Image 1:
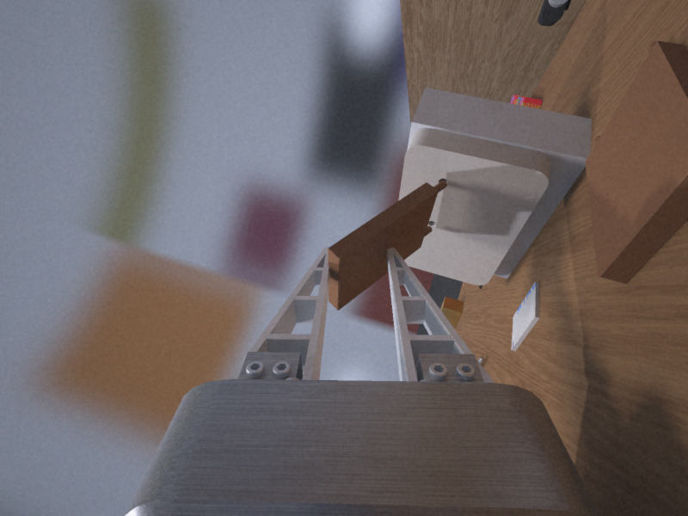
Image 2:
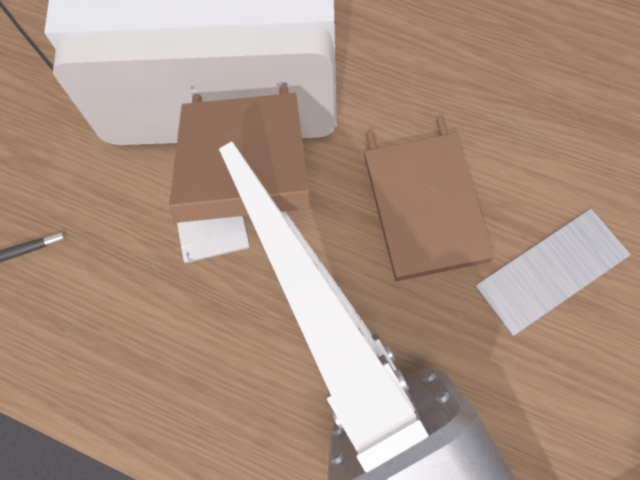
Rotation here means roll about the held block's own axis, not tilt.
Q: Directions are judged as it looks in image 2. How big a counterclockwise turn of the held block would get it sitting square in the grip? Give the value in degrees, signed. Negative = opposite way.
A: 5.2
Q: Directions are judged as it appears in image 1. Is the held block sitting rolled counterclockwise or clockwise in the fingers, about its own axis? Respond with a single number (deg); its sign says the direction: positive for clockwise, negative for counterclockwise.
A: 5.2
